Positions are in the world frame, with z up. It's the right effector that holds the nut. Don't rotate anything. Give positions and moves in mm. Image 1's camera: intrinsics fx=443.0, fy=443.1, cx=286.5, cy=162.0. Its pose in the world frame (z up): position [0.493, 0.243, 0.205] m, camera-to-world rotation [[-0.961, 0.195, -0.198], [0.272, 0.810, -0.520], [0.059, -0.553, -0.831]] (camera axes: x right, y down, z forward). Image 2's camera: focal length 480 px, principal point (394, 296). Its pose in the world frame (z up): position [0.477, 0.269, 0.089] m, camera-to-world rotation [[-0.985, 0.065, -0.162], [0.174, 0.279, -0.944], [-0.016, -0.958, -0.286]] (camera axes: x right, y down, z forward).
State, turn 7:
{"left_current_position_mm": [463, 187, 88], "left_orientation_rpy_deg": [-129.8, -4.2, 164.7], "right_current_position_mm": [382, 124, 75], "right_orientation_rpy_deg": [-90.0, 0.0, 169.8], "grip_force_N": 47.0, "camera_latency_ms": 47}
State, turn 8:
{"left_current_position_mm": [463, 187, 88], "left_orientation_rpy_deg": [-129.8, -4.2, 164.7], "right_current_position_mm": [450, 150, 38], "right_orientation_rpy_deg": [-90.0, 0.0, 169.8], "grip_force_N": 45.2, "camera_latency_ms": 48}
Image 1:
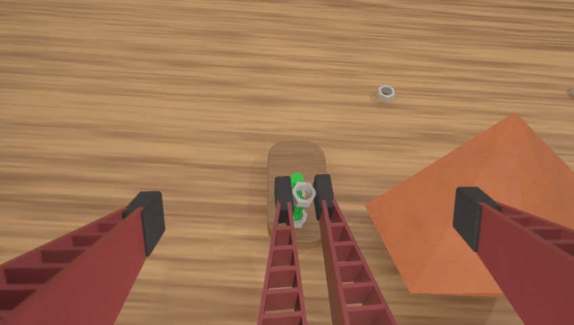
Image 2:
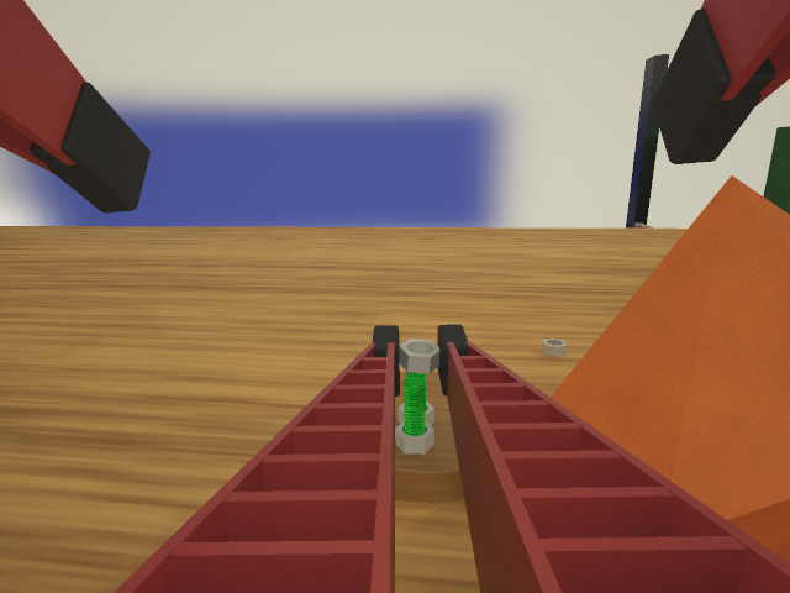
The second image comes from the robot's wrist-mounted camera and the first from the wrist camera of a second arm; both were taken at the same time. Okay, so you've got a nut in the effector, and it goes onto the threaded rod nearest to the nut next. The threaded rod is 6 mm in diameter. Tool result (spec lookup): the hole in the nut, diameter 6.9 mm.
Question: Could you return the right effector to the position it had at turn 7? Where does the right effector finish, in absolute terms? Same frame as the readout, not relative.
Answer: [382, 124, 75]

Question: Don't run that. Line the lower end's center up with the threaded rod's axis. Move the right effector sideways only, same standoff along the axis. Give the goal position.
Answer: [451, 148, 38]
